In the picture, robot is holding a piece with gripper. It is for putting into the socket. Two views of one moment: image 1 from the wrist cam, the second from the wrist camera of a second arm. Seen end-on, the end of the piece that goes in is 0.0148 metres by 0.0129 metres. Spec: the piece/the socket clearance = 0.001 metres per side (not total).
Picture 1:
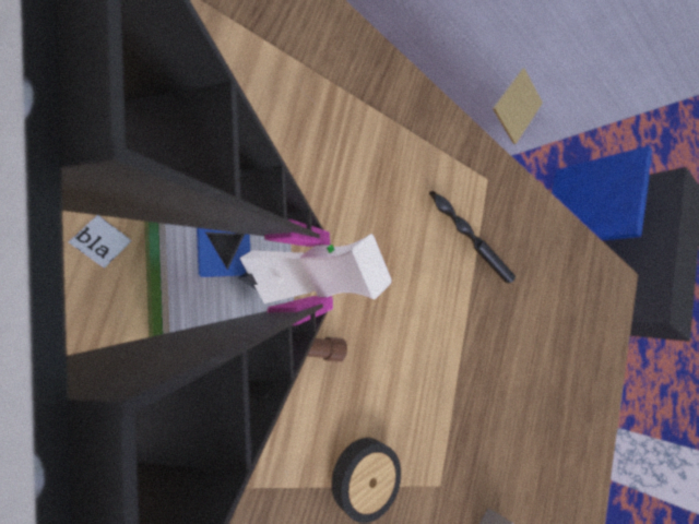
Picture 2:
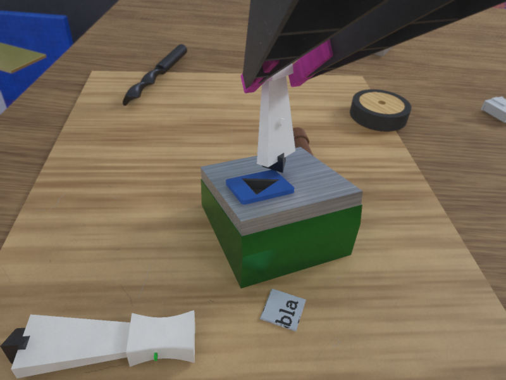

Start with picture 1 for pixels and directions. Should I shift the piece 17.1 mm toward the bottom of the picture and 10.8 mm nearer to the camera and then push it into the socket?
No. That move goes the wrong way. Roll the piece 28° clockwise, as seen from its rear end. Move the piece 17.1 mm toward the top of the picture and 10.8 mm nearer to the camera. Then push it straight in.

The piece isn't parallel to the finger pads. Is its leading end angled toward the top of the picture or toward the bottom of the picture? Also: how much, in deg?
Down, 2°
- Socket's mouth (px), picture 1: (226, 245)
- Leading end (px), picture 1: (251, 277)
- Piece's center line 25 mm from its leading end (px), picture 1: (281, 275)
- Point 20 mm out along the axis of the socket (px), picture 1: (248, 241)
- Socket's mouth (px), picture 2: (259, 183)
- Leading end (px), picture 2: (276, 167)
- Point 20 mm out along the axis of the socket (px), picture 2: (258, 148)
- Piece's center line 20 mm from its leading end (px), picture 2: (275, 133)
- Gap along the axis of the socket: 1.2 mm
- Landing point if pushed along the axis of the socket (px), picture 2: (276, 169)
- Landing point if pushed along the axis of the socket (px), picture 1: (250, 277)

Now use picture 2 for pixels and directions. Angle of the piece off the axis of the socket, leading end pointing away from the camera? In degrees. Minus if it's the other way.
1
